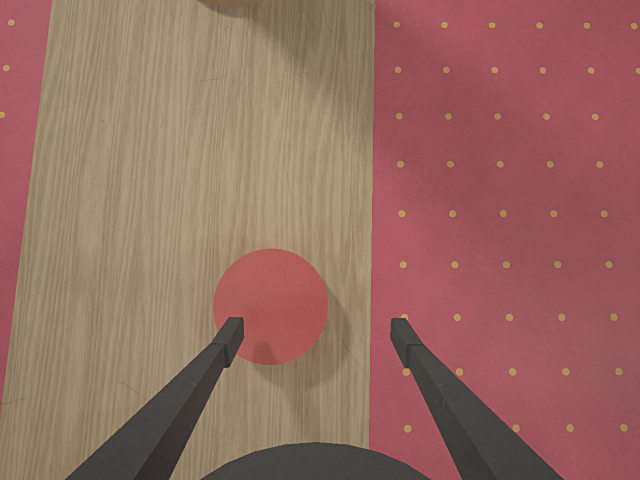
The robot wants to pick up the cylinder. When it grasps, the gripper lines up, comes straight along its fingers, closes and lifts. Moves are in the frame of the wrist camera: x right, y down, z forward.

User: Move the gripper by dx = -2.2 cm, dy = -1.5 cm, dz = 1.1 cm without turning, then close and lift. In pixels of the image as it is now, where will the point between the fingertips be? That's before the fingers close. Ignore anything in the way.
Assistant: [275, 293]

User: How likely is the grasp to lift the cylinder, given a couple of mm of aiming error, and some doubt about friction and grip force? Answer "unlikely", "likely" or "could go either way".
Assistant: unlikely

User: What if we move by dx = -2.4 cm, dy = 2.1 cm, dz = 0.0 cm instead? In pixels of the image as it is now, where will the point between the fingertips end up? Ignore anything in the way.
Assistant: [268, 371]

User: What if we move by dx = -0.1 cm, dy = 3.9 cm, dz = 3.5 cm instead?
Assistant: [316, 376]

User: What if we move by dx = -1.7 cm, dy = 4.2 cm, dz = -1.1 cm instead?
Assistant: [280, 427]
